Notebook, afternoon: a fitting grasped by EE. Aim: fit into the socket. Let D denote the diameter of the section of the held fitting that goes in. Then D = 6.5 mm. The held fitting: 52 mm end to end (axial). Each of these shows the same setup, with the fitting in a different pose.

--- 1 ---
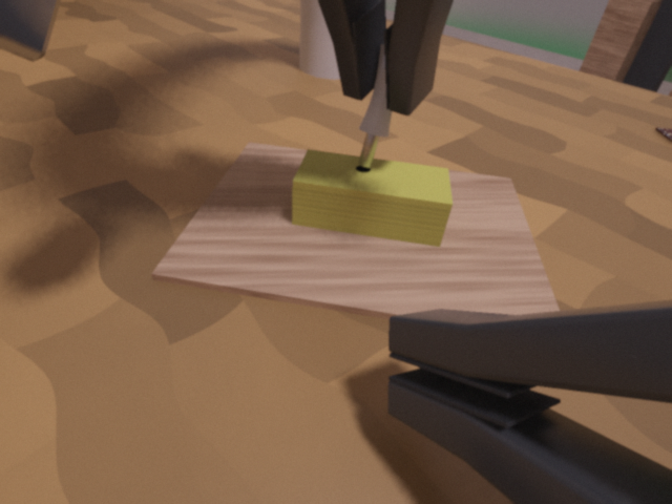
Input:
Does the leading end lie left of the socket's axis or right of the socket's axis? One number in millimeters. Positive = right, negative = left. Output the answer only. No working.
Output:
0.4
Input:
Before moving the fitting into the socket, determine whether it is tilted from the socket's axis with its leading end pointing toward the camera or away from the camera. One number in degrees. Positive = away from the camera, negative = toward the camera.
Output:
-14
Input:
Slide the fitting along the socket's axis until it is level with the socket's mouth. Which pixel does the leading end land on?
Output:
(364, 167)
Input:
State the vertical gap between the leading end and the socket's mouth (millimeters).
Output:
1.4 mm

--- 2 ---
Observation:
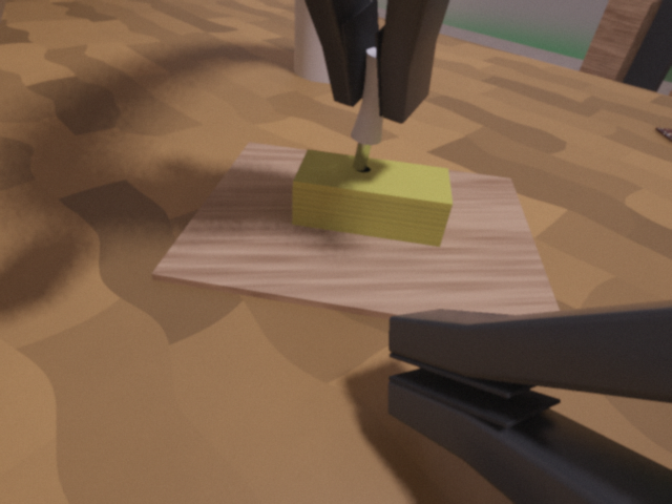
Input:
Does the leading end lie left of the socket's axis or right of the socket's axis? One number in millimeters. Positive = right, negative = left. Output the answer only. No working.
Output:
-1.9
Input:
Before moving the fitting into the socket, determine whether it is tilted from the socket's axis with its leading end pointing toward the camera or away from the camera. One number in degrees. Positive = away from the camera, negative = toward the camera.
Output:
3
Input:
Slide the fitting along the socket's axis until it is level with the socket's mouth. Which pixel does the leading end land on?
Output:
(359, 168)
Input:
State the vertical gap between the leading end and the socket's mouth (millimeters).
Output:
1.0 mm
